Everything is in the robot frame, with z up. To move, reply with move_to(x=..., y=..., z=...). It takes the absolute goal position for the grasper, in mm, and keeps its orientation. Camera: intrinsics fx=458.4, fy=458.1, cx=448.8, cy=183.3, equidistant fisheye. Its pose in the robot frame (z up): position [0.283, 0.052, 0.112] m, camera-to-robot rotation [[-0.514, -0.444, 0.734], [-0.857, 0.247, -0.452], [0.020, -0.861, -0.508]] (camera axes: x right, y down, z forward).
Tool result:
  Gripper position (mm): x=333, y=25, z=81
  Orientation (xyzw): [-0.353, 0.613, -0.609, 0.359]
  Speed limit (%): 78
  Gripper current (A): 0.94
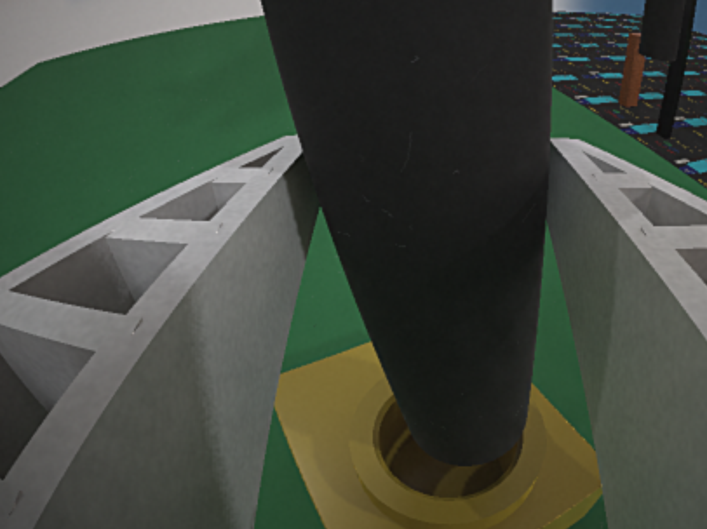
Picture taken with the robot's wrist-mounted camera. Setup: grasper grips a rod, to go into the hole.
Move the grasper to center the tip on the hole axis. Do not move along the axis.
move_to(x=331, y=32, z=81)

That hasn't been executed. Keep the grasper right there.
move_to(x=333, y=25, z=81)
